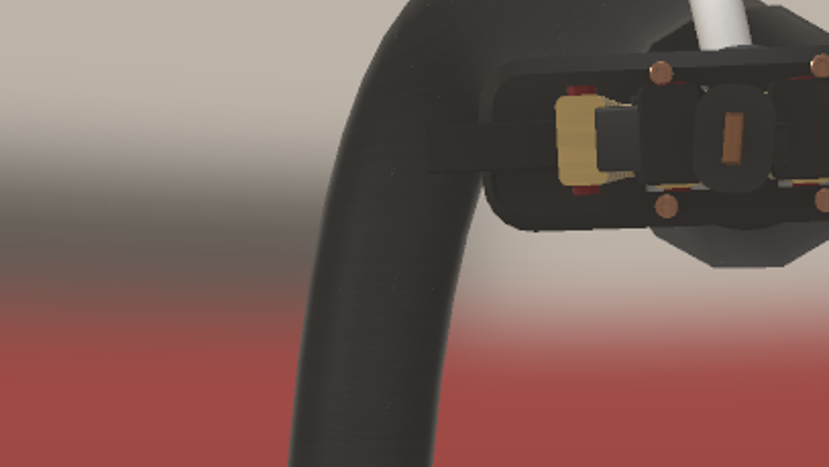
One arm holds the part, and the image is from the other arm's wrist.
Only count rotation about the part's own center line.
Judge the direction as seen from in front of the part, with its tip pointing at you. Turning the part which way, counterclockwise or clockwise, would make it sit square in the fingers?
Counterclockwise
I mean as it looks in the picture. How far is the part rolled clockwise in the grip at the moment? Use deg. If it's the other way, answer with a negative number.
6.5
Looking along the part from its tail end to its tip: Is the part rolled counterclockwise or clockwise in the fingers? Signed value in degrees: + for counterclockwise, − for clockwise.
6.5
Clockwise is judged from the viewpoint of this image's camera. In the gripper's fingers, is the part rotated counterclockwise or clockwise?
Clockwise
